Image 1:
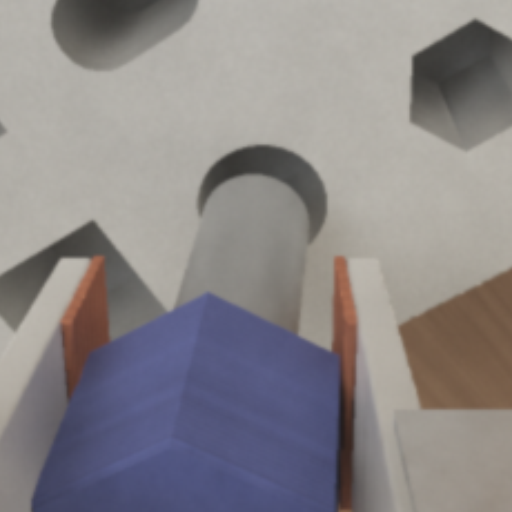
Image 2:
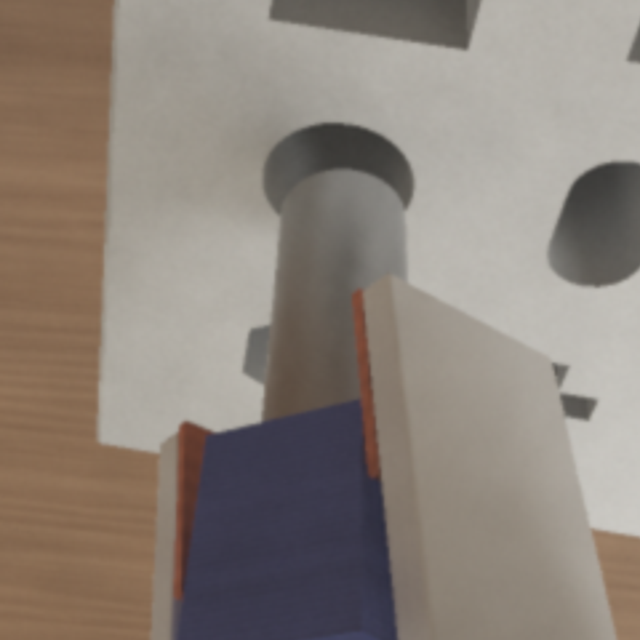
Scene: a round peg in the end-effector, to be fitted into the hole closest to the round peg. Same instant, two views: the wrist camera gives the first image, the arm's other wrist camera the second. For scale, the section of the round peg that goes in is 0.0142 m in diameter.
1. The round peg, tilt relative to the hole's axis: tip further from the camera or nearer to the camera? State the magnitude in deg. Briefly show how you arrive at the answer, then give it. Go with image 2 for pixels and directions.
If it were straight, the round peg would be seen about 42° from end-on
It's seen about 38° from end-on
Its back end leans 42 - 38 = 4° nearer to the camera, so its tip points further from the camera
Answer: further, 4 degrees
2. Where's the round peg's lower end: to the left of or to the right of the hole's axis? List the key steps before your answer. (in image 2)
Tip at (342, 220), hole at (337, 183)
Gap along the axis ≈ 6.7 mm
Pushed straight in, it lands at (346, 182)
Its miss has a component of 8.4 px to the right
Scale that way ≈ 8.51 px/mm
Offset = 8.4 / 8.51 = 1.0 mm
Answer: right
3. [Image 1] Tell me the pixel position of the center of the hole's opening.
(262, 205)
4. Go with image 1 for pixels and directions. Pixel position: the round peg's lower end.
(255, 223)
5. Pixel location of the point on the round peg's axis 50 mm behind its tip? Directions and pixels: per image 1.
(204, 479)
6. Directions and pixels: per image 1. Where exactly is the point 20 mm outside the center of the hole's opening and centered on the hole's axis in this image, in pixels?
(260, 278)
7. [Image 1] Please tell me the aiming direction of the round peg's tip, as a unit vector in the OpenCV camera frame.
[0.07, -0.53, 0.84]
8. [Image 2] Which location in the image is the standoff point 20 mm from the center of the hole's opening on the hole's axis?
(325, 304)
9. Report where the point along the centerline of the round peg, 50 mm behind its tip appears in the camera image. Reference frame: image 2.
(332, 607)
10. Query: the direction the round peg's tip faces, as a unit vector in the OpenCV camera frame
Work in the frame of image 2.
[0.10, -0.58, 0.81]
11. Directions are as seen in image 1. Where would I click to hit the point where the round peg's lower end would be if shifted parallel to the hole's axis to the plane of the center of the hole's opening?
(256, 201)
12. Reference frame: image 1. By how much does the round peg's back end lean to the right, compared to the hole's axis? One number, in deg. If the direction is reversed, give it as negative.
-4
